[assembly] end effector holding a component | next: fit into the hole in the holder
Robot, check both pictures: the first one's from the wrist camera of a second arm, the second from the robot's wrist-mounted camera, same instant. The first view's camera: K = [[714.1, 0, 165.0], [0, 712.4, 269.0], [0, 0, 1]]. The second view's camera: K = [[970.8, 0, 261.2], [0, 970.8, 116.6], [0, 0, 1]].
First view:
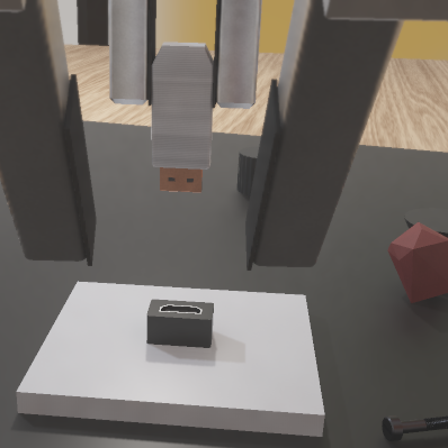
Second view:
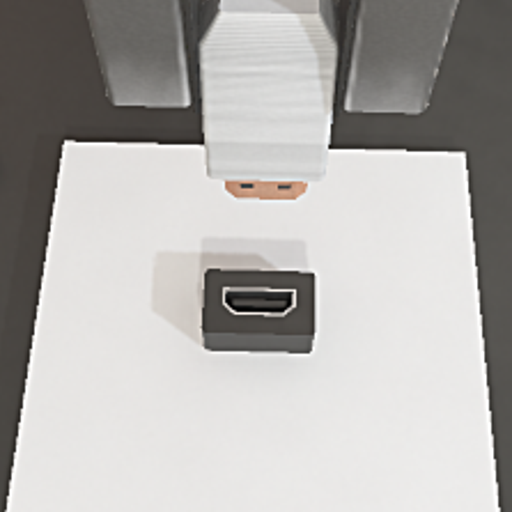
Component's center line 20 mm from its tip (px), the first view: [182, 131]
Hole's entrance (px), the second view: [259, 301]
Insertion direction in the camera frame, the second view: [-0.01, 0.53, 0.85]
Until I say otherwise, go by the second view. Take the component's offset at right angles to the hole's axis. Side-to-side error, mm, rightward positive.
0.8 mm
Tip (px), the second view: [265, 188]
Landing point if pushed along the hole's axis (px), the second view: [263, 290]
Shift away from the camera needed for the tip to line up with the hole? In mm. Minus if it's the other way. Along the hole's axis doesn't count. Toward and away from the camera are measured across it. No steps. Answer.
-2.5
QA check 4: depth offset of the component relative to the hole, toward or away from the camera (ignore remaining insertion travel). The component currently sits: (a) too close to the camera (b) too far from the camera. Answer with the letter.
b
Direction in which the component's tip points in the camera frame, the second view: [-0.01, 0.59, 0.81]
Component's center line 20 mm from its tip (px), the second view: [267, 119]
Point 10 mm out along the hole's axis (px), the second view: [259, 283]
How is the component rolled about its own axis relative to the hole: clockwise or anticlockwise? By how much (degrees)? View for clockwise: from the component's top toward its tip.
0°
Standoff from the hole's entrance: 46.3 mm
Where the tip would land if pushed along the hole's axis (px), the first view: [178, 312]
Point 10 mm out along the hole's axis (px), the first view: [181, 284]
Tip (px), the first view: [181, 189]
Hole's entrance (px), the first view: [180, 309]
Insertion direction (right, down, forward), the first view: [-0.02, 0.92, 0.39]
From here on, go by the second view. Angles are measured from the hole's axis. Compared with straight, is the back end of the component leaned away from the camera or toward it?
Away from the camera
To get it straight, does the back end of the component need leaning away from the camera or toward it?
Toward the camera
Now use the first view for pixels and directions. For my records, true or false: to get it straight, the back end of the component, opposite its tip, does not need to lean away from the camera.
False
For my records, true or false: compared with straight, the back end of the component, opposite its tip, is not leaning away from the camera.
True
